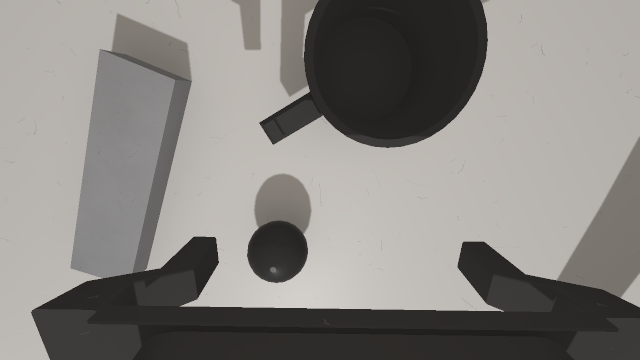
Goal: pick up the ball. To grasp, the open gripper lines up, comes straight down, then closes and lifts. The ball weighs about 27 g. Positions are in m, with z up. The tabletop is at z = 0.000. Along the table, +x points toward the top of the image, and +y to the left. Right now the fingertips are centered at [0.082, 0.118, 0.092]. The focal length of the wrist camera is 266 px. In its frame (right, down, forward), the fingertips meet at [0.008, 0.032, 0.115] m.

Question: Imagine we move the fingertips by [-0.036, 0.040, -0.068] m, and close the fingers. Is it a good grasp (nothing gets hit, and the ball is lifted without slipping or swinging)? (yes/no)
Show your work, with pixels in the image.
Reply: Open fingertips: [202, 240] and [348, 243]
Their height above the table: 0.024 m
Way in: clear.
The fingers overlap it by 0.020 m from their tips.
Width at the pads: 0.042 m
Once gripped, the pads press on it about 15° from head-on.
Weight: about 27 g
Center of mass: [278, 250], 0.009 m horizontally from the middle of where it's gripped
The pads can hold that.
Answer: yes

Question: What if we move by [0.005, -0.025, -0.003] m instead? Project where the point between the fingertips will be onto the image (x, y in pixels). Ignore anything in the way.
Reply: [396, 239]

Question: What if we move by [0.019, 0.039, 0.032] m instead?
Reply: [215, 259]

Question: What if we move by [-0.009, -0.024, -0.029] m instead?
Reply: [378, 236]

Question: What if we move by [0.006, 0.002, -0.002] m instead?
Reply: [335, 238]

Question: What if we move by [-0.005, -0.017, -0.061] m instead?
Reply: [358, 206]

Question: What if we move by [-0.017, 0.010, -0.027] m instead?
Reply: [316, 251]

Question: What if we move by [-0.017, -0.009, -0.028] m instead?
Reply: [351, 249]

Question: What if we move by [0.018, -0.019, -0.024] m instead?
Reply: [374, 193]
